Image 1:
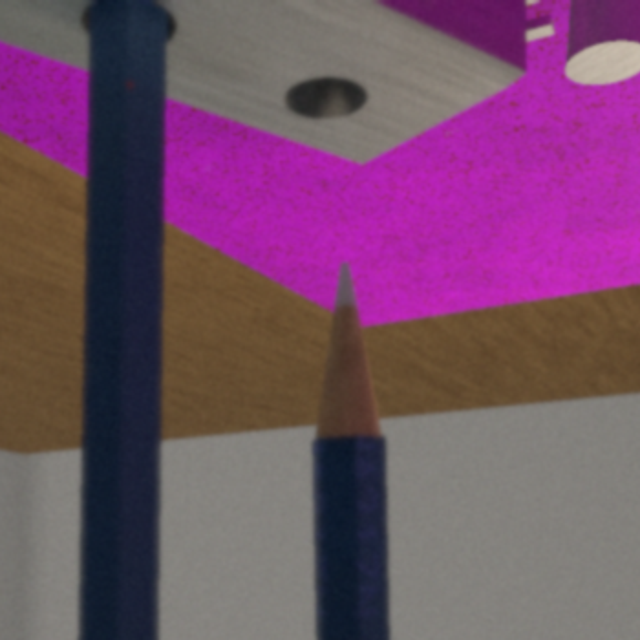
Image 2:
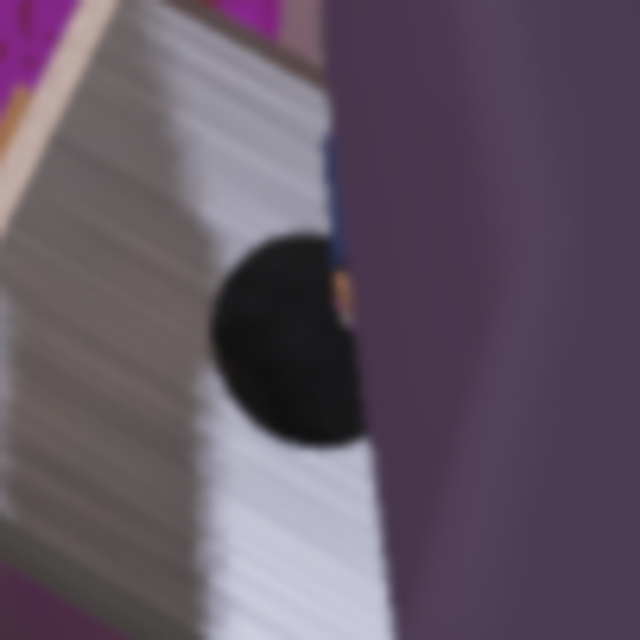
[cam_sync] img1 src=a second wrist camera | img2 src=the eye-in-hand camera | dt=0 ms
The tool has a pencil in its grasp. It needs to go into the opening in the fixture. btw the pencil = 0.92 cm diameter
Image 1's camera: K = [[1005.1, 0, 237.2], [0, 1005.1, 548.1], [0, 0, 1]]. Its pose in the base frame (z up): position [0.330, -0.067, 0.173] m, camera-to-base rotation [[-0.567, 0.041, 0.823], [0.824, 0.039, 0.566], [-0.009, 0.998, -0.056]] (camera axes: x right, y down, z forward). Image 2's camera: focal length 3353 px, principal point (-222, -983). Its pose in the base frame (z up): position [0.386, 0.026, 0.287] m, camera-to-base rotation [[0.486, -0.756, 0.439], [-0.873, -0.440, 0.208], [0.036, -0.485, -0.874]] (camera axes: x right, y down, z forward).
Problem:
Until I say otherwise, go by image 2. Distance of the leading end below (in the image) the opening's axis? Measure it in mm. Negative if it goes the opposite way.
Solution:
1.9
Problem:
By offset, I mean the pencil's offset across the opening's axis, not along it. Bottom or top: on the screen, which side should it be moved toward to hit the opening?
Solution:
top
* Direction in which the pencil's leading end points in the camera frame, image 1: [-0.02, -1.00, -0.01]
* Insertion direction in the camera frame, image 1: [0.01, -1.00, 0.06]
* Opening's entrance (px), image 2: (312, 339)
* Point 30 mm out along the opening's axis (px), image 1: (324, 343)
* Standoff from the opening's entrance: 20.8 mm
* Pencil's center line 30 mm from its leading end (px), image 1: (350, 517)
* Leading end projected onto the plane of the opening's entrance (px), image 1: (345, 92)
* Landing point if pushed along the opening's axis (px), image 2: (274, 380)
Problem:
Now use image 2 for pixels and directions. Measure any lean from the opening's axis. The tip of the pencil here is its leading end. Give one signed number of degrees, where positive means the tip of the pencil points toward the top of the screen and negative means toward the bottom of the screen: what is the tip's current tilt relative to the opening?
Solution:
-3
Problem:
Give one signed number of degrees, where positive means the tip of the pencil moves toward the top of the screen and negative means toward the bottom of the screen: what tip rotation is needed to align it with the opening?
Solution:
3
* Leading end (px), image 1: (344, 263)
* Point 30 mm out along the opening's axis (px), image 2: (440, 238)
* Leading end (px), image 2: (353, 318)
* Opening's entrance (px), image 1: (325, 98)
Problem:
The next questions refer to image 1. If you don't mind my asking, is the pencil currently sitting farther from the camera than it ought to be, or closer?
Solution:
closer
